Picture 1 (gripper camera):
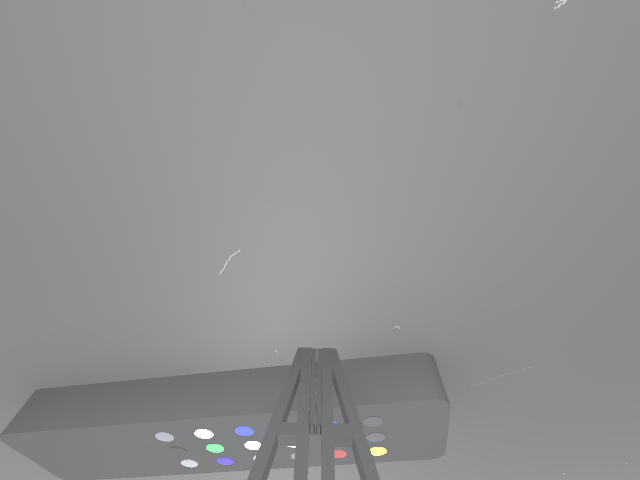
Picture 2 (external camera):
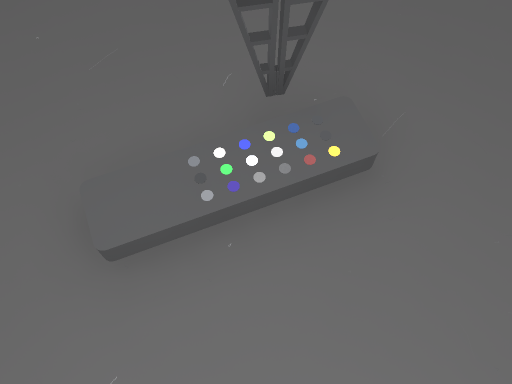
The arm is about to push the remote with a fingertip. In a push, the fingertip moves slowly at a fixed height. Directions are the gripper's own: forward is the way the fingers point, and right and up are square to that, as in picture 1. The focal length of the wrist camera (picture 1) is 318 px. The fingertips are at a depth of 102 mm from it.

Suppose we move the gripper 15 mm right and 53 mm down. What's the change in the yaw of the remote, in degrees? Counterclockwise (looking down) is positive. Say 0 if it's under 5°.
-20

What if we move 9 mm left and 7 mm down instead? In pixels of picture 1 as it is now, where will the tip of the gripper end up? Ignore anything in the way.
(288, 365)

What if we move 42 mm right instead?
(447, 355)
